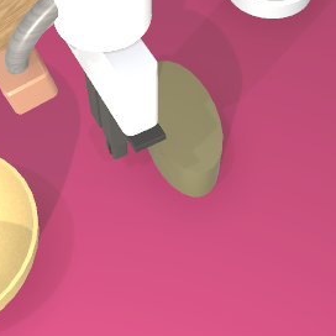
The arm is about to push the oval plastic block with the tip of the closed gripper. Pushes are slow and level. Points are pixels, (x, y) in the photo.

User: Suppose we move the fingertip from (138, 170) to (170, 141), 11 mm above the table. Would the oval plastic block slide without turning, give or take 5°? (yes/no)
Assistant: yes
